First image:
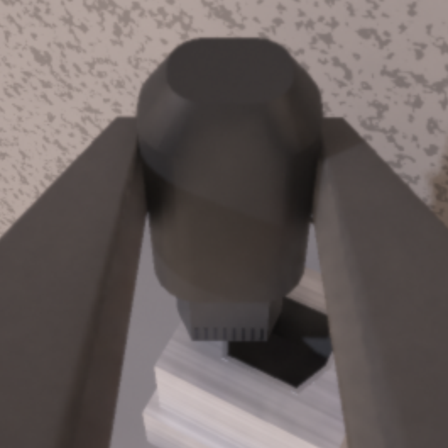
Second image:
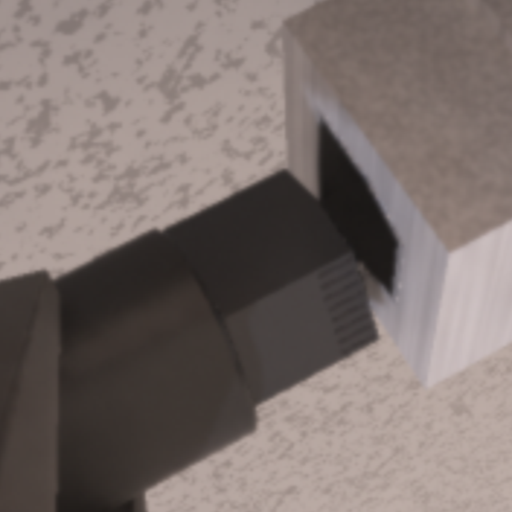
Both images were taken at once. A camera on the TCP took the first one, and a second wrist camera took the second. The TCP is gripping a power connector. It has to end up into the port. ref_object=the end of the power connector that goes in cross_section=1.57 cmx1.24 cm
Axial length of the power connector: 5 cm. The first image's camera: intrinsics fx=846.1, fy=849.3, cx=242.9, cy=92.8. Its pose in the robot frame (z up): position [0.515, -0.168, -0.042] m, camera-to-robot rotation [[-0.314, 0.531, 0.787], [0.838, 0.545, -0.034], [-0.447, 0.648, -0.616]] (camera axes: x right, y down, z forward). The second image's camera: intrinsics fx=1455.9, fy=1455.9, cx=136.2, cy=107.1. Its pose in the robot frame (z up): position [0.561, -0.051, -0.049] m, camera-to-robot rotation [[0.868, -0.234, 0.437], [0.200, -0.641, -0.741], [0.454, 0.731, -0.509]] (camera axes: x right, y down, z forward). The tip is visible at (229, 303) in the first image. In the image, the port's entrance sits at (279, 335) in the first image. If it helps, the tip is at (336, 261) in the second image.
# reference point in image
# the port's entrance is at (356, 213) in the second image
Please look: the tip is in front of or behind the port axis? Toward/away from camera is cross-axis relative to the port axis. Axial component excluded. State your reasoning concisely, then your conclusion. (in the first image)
The first image: tip at (229, 303), port at (279, 335)
The second image: tip at (336, 261), port at (356, 213)
Let g be the gap along the axis, d the offset away from the first image's camera, and s the offset to the right in the first image
s ≈ -7.8 mm
In the first image it looks 3.8 mm out along the axis: 0.46 g + 0.89 d + 0.06 s = 3.8
In the second image it looks 3.8 mm out along the axis: 0.97 g + 0.19 d - 0.18 s = 3.8
Solving: g = 1.7 mm, d = 3.9 mm
Answer: behind
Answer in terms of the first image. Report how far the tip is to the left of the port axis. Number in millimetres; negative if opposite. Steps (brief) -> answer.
Tip at (229, 303), port at (279, 335)
Gap along the axis ≈ 1.8 mm
Pushed straight in, it lands at (229, 309)
Its miss has a component of 51.5 px to the left
Scale that way ≈ 6.61 px/mm
Offset = 51.5 / 6.61 = 7.8 mm
Answer: 7.8
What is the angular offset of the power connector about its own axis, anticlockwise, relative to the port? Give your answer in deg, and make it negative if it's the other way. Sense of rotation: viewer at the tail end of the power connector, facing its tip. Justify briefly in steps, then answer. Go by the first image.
Across its tip, its midline runs from (177, 303) to (281, 303)
Matched to the port, that would run from (184, 282) to (276, 325)
So it's rolled about 27° anticlockwise
Answer: 27
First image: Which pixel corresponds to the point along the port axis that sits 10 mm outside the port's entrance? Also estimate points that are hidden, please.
(282, 301)
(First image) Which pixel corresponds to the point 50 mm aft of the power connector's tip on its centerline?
(230, 70)
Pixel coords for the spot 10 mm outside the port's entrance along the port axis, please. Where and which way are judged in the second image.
(258, 264)
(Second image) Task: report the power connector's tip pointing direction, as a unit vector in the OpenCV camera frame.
[0.89, -0.44, 0.16]
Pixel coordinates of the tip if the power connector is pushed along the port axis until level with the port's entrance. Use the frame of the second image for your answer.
(352, 252)
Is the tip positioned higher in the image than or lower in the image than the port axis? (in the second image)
lower
